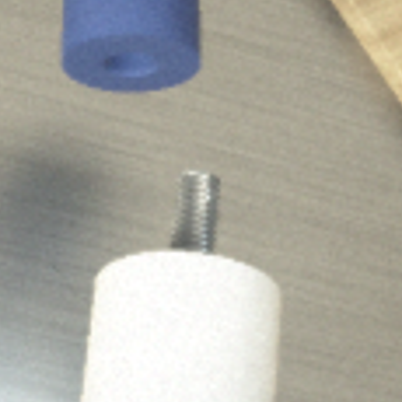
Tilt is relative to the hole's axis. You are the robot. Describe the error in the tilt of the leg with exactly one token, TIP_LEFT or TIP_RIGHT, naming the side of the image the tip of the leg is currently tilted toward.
TIP_RIGHT

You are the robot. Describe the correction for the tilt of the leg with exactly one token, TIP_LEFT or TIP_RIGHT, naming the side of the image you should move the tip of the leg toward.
TIP_LEFT

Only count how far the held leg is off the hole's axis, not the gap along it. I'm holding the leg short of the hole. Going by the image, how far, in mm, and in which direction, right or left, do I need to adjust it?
8.6 mm, left

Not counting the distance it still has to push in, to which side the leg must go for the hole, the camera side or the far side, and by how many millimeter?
To the camera side, 5.9 mm.

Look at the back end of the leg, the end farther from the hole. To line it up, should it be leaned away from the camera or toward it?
Away

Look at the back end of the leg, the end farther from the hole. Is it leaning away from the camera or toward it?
Toward it
